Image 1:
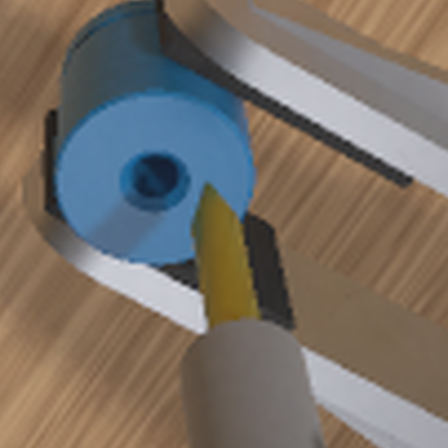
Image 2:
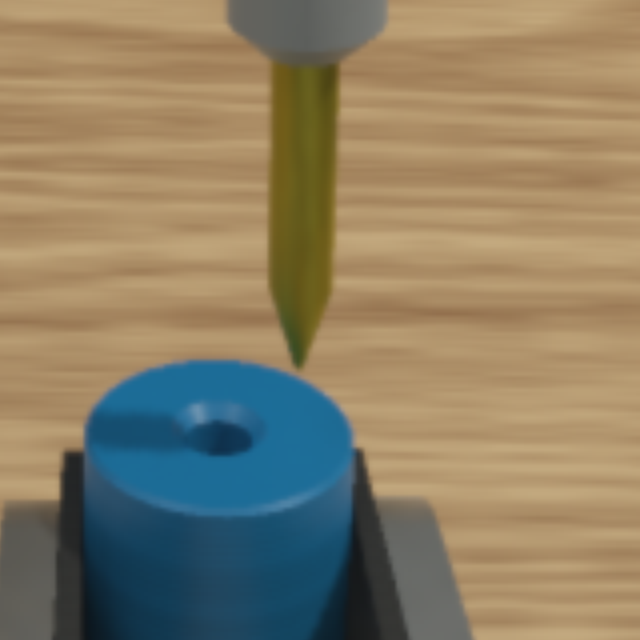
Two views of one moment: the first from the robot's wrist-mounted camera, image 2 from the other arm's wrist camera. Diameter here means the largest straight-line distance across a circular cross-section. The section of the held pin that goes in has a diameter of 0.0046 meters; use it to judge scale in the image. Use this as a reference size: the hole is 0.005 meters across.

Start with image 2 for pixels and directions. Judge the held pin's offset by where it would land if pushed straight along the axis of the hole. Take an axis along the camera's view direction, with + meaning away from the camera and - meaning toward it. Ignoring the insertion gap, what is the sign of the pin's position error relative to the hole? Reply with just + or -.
-
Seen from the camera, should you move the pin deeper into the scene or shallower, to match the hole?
Deeper
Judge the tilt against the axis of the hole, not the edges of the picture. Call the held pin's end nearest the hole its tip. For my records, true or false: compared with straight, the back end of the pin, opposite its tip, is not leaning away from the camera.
True
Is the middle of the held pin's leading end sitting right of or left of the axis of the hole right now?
right
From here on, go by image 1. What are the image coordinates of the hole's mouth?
(154, 181)
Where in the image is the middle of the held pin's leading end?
(207, 184)
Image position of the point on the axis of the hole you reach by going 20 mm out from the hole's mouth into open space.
(158, 294)
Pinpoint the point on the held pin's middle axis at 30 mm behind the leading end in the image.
(246, 394)
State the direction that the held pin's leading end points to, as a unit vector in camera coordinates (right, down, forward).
[-0.11, -0.43, 0.90]
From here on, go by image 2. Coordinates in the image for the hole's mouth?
(218, 427)
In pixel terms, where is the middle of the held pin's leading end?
(298, 367)
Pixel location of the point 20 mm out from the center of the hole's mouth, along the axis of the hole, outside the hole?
(224, 176)
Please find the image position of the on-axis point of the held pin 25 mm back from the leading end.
(305, 45)
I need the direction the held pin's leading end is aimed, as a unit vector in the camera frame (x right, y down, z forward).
[0.02, 0.93, 0.37]
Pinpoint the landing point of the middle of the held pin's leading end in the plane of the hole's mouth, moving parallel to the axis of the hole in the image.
(295, 445)
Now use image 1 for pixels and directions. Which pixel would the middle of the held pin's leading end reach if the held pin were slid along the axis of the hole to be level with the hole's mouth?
(204, 152)
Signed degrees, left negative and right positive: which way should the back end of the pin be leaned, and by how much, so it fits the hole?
-3°
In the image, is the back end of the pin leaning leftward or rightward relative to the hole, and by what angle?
Rightward, 3°
